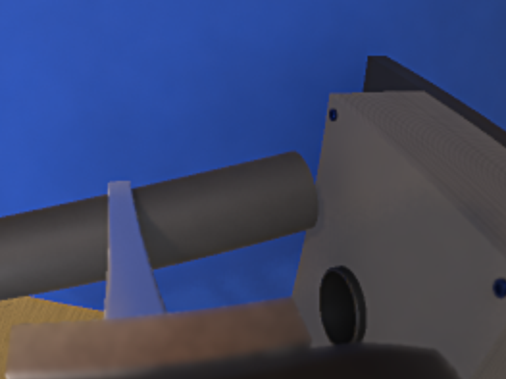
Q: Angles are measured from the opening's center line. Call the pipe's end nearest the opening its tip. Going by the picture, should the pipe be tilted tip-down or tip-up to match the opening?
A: tip-down
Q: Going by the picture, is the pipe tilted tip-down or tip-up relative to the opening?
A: tip-up
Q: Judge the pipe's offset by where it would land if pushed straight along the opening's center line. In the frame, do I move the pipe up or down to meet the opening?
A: down
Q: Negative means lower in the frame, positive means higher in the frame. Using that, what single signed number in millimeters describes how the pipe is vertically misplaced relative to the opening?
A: +43.1 mm
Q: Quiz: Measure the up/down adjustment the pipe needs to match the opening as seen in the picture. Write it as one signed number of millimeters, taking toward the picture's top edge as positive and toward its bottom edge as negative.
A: -43.1 mm
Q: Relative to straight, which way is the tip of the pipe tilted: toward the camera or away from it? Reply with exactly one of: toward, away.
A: toward
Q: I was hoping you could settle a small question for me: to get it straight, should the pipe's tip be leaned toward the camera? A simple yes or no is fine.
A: No
